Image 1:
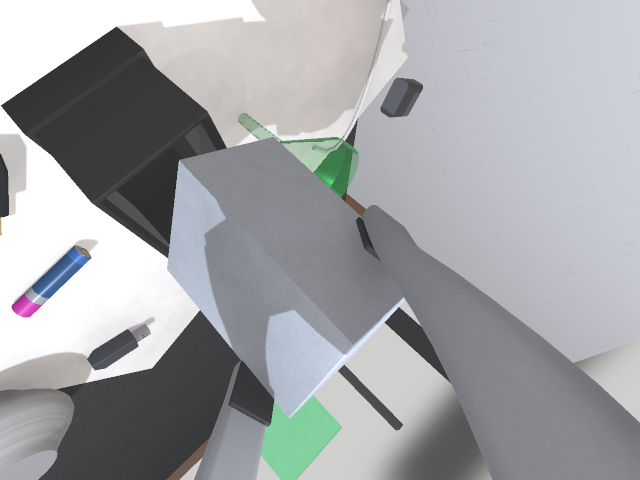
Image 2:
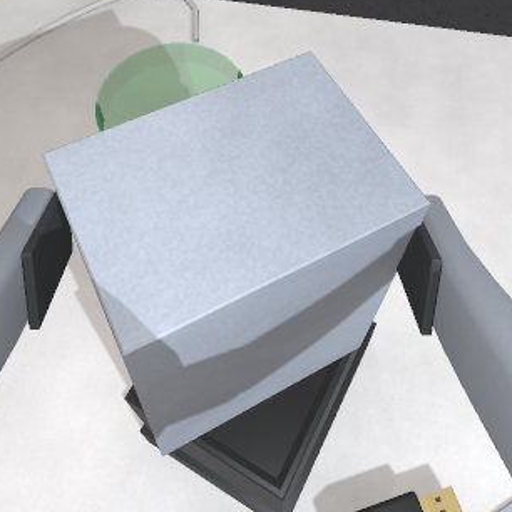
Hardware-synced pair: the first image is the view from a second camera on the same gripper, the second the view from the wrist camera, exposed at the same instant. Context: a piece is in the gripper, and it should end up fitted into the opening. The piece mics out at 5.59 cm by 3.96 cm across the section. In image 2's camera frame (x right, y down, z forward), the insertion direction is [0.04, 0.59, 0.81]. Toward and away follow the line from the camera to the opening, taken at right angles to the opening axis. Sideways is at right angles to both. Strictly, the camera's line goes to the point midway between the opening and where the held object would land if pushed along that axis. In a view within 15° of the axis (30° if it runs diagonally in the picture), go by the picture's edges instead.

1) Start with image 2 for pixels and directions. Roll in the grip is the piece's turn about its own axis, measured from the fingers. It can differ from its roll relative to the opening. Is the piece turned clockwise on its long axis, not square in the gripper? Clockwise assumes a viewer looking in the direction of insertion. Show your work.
Across its leading end, its midline runs from (131, 379) to (320, 283)
Square in the fingers, that would run from (124, 327) to (335, 330)
So it's rolled about 28° anticlockwise
Final answer: No
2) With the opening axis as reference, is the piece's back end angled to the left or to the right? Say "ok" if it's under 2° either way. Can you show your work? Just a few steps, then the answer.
Leading end at (230, 329)
50 mm back along its center line: (231, 243)
If it were straight, that would be at (216, 250)
The difference has a component of 15.4 px to the right
At about 4.91 px/mm, that's 15.4 / 4.91 = 3.1 mm
Its back end leans asin(3.1 / 50) = 4° that way, so its leading end points to the left
Final answer: Right
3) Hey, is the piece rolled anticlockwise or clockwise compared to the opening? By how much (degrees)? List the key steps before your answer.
Across its leading end, its midline runs from (131, 379) to (320, 283)
Matched to the opening, that would run from (171, 428) to (279, 245)
So it's rolled about 33° clockwise
Final answer: 33° clockwise
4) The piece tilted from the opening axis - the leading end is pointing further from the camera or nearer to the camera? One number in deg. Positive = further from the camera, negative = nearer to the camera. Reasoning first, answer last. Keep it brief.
Leading end at (230, 329)
50 mm back along its center line: (231, 243)
If it were straight, that would be at (216, 250)
The difference has a component of 5.7 px further from the camera
At about 4.56 px/mm, that's 5.7 / 4.56 = 1.3 mm
Its back end leans asin(1.3 / 50) = 1° that way, so its leading end points nearer to the camera
Final answer: -1
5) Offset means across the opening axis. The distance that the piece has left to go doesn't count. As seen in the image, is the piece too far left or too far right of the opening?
Too far left
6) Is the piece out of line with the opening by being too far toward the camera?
Yes
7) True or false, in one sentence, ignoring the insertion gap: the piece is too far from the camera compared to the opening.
False, it is not too far from the camera.
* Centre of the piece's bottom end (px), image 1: (217, 204)
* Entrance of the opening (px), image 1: (192, 202)
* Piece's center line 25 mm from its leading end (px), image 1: (258, 248)
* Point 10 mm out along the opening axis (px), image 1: (207, 217)
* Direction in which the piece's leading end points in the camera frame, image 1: [-0.68, -0.67, 0.29]
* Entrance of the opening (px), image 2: (260, 336)
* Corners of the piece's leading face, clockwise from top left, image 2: (103, 311), (284, 225), (359, 347), (162, 457)
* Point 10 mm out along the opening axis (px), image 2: (260, 324)
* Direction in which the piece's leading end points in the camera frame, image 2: [-0.02, 0.61, 0.79]
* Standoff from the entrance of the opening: 12.7 mm
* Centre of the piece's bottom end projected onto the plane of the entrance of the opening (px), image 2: (232, 343)
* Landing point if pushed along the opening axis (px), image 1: (198, 186)
